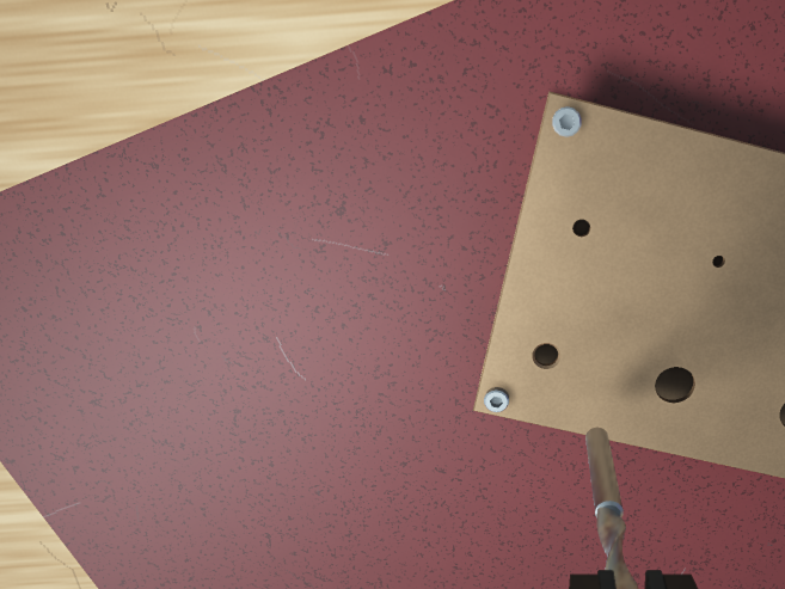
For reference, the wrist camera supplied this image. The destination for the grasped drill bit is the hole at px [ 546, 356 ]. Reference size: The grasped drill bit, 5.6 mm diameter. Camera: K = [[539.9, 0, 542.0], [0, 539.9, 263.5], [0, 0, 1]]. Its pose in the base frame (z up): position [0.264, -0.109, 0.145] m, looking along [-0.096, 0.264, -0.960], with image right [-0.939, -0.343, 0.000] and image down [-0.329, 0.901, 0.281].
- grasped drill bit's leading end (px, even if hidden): (596, 435)
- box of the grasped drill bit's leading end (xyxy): [587, 428, 605, 443]
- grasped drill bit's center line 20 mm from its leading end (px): (605, 492)
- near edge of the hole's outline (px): (545, 345)
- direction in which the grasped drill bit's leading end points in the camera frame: [0.00, -0.28, 0.96]

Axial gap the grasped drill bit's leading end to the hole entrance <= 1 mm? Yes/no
no
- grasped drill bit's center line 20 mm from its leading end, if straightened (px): (605, 492)
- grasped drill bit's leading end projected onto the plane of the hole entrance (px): (591, 407)
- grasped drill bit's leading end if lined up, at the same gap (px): (546, 380)

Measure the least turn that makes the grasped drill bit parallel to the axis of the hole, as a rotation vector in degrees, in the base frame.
[0, 0, 0]

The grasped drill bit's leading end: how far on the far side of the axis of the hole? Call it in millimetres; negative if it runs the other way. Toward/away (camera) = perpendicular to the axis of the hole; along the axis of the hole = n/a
16.2

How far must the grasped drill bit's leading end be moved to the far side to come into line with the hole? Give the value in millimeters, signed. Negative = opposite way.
-16.2

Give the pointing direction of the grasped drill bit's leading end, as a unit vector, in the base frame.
[0.00, 0.00, -1.00]

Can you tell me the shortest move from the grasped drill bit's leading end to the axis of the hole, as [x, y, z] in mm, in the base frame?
[16.6, -9.9, 0.0]

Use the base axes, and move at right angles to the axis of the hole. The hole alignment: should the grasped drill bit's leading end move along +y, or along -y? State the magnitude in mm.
-y, 9.9 mm
